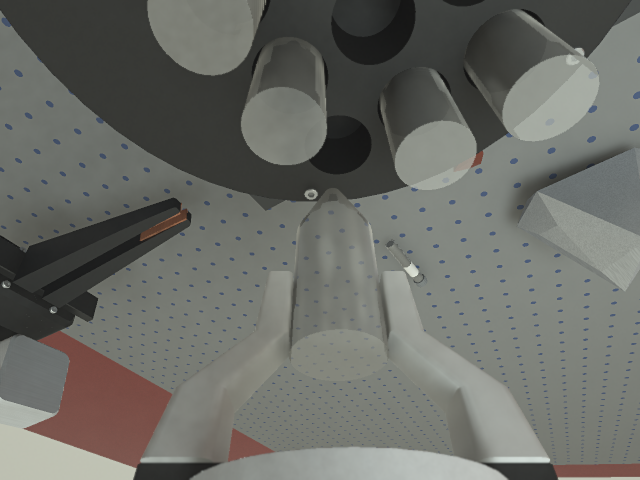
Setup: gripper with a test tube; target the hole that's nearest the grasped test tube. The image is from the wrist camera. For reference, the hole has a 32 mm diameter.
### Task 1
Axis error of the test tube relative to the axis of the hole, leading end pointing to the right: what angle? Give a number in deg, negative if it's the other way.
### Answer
0.3
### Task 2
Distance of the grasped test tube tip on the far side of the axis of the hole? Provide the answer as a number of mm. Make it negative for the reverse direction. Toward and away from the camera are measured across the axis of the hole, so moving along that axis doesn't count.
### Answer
5.6
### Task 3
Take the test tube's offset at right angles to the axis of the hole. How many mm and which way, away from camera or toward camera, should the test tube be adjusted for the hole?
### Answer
5.6 mm toward the camera.
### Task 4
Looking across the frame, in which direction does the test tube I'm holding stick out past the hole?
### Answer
To the left.
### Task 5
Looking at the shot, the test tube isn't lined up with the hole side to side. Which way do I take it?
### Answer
Right
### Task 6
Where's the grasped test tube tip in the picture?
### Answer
[332, 194]
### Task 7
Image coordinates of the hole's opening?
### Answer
[338, 146]
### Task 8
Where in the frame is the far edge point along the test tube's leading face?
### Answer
[333, 201]
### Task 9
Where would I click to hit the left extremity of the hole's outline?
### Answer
[304, 149]
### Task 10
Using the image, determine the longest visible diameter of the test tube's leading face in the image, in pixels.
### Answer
17
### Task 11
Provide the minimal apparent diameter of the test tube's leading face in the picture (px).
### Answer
13
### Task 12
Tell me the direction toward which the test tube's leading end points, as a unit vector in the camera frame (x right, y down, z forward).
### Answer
[0.00, -0.69, 0.72]
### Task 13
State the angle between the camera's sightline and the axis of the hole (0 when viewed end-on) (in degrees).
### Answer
31.3
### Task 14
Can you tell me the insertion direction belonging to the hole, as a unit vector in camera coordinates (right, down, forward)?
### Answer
[-0.01, -0.70, 0.71]
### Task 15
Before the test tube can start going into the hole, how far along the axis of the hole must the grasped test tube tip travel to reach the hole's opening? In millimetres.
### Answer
29.4 mm
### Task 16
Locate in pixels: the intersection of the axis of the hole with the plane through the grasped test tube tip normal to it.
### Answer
[340, 183]
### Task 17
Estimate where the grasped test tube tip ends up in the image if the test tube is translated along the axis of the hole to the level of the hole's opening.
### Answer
[330, 157]
